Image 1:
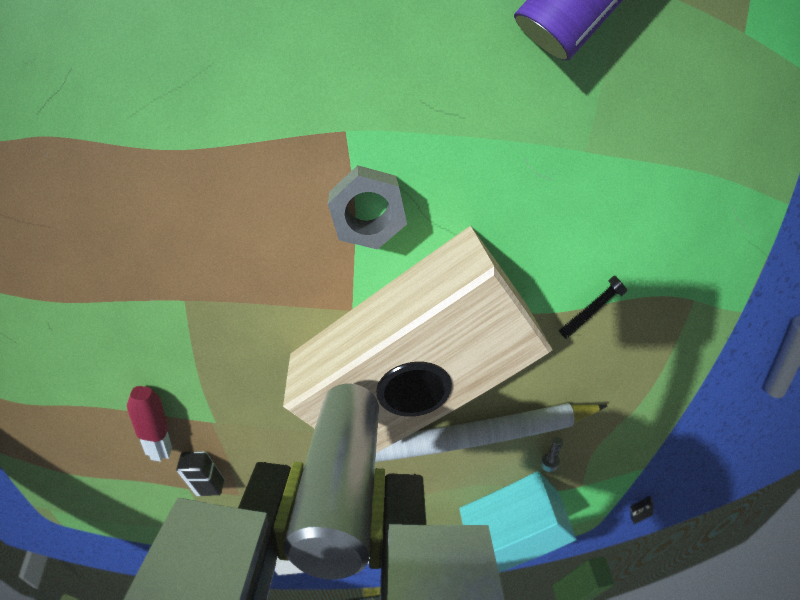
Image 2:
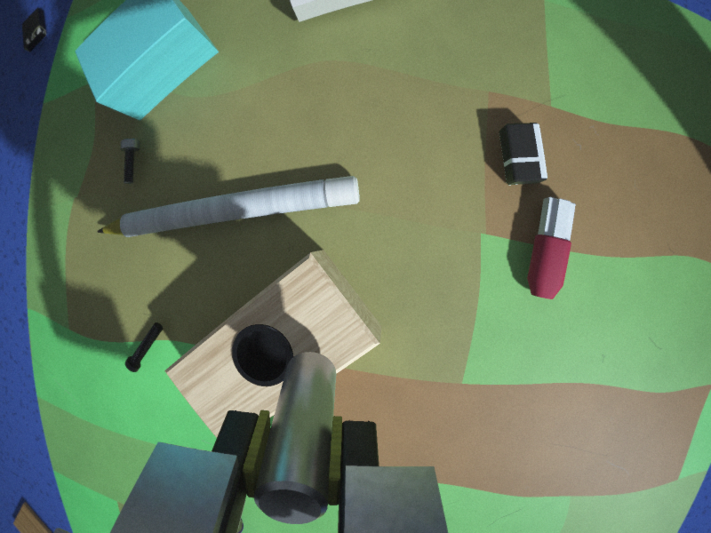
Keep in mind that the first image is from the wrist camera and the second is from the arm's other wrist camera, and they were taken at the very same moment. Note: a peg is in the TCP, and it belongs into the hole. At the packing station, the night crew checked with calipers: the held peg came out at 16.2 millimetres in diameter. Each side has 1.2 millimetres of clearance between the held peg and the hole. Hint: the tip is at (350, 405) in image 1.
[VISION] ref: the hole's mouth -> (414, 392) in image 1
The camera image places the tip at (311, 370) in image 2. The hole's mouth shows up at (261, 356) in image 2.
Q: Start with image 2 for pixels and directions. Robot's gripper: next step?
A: Swing the peg's rear end 5 degrees to the left and 15 degrees toward the top of the picture, pivoting on its tip. Shift the peg 19.0 mm to the left and 2.0 mm toward the top of the picture. Then push it straight in.

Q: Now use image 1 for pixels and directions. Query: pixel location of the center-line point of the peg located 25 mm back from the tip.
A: (341, 461)

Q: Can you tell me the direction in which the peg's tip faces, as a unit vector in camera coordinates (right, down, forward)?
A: [0.00, -0.32, 0.95]

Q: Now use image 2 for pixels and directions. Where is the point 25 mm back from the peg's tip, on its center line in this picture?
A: (303, 421)

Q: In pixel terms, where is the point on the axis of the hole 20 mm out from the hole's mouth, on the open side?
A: (240, 376)

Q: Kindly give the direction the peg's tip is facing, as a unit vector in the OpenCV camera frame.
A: [0.00, -0.32, 0.95]

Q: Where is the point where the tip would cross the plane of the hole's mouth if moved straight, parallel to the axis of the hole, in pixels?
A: (314, 365)

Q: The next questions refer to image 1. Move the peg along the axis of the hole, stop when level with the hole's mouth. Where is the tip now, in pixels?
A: (350, 391)

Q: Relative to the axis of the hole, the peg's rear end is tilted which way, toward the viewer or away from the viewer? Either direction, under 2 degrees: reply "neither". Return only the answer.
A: toward
